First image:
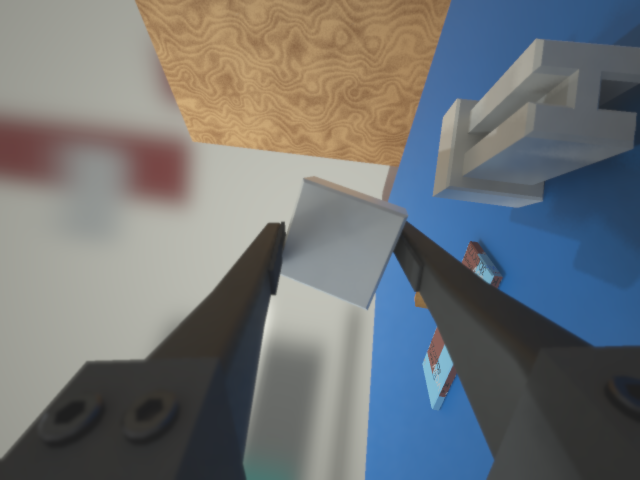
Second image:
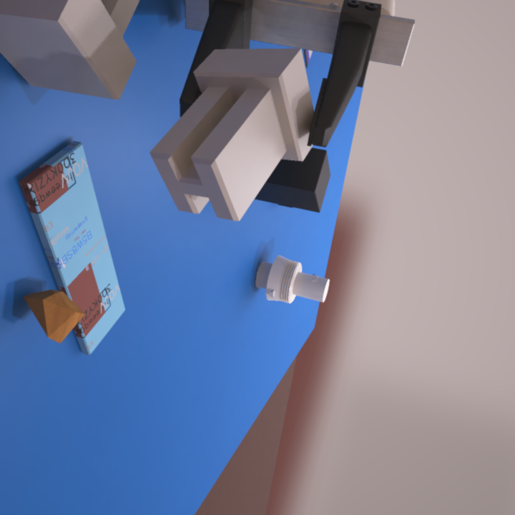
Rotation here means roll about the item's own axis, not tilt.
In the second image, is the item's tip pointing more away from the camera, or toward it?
Toward
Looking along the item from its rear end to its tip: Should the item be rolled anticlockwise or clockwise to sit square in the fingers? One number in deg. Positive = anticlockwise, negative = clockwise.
+19
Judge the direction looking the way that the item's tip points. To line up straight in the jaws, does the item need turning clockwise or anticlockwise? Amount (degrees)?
19° anticlockwise
